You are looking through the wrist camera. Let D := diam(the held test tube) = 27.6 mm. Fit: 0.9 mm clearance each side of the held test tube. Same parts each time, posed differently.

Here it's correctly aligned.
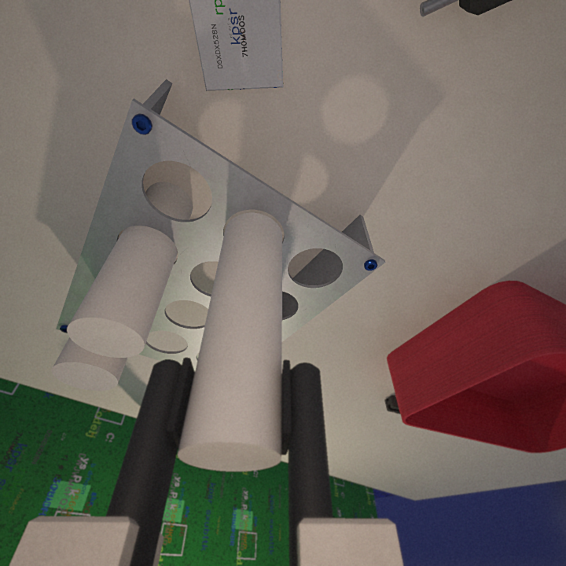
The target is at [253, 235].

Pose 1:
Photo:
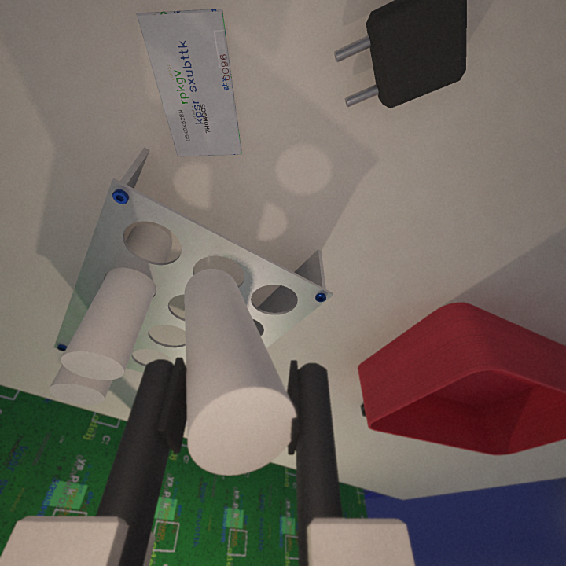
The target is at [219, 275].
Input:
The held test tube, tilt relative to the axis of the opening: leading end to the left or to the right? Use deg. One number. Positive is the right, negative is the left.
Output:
-9.3
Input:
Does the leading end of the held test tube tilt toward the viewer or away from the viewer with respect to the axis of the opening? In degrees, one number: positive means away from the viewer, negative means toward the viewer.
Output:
+29.2
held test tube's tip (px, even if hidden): [211, 293]
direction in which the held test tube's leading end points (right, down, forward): [-0.29, -0.34, 0.90]

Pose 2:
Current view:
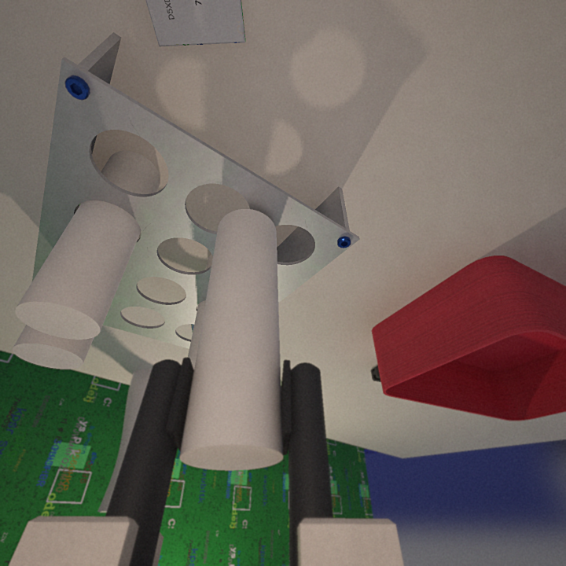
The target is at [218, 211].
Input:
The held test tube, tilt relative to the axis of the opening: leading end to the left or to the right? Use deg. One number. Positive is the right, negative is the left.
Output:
-1.2
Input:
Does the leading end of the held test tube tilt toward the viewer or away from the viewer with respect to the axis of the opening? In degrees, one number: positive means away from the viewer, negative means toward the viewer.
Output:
+4.6
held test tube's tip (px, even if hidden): [247, 232]
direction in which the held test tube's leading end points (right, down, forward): [-0.03, -0.75, 0.67]

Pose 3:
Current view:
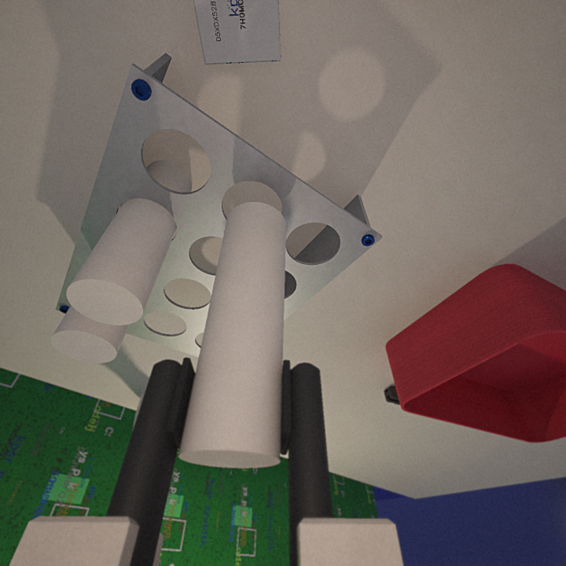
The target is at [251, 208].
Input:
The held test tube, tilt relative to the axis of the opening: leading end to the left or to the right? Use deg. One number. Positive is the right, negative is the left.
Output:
+0.4
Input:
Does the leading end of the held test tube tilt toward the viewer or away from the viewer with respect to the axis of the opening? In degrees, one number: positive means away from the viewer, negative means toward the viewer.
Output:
-5.9
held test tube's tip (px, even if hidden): [256, 224]
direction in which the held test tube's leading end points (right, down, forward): [0.02, -0.78, 0.62]

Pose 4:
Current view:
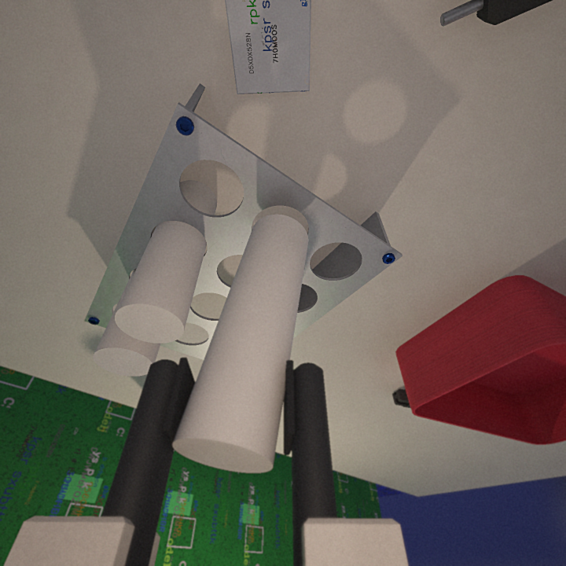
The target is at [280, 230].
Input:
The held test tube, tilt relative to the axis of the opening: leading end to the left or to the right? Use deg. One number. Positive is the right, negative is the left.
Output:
+8.8
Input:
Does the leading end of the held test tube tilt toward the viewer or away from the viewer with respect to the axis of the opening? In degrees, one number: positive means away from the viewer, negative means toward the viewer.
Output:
+0.1
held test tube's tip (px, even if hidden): [280, 237]
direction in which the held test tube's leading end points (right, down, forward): [0.15, -0.71, 0.68]

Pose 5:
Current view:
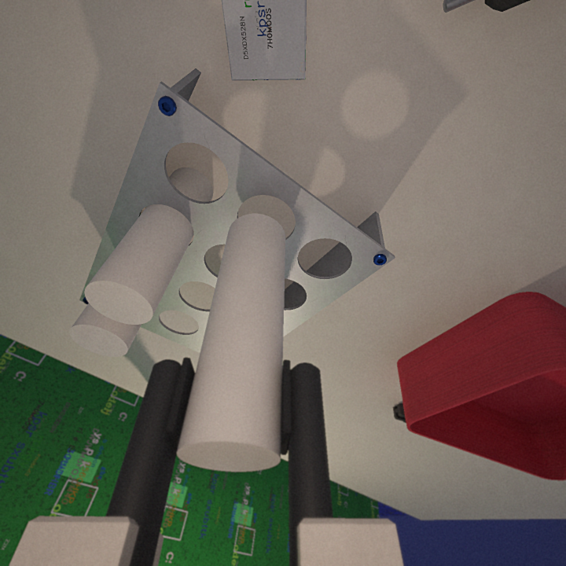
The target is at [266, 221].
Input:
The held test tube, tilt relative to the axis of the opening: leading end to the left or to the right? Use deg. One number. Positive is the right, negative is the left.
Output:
-5.0
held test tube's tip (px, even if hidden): [257, 236]
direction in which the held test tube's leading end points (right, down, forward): [0.02, -0.72, 0.69]
